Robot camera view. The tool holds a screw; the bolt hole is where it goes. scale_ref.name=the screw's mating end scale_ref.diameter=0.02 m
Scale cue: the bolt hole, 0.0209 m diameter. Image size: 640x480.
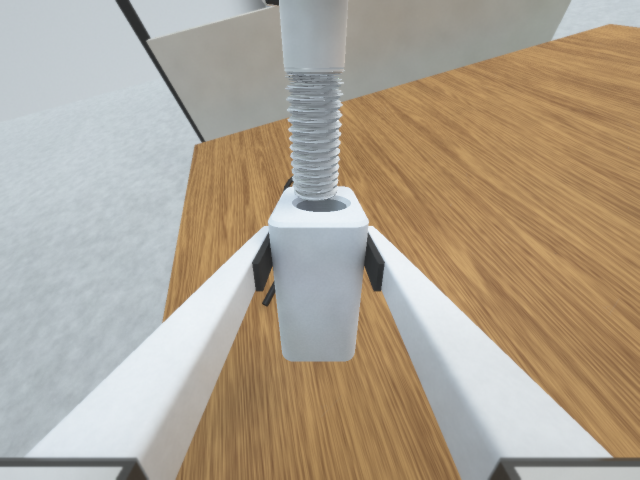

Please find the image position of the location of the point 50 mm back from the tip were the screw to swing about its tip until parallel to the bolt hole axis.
(314, 48)
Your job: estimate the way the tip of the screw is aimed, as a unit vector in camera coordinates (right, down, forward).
[0.00, 0.79, 0.62]
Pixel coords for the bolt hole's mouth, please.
(321, 202)
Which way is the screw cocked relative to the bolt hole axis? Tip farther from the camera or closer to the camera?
farther
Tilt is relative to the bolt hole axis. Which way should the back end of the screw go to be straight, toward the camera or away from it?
Away from the camera, by 12°.
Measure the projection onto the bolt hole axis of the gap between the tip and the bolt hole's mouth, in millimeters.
2 mm
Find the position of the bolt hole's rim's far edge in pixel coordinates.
(321, 195)
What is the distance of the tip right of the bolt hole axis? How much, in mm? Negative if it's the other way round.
-2
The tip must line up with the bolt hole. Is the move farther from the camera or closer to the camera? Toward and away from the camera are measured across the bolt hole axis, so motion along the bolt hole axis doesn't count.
closer
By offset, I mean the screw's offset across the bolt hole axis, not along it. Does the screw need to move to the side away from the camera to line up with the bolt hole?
No
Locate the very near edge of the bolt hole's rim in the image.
(321, 210)
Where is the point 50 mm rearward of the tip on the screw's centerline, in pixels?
(314, 42)
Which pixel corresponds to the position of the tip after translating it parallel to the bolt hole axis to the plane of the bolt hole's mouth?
(315, 196)
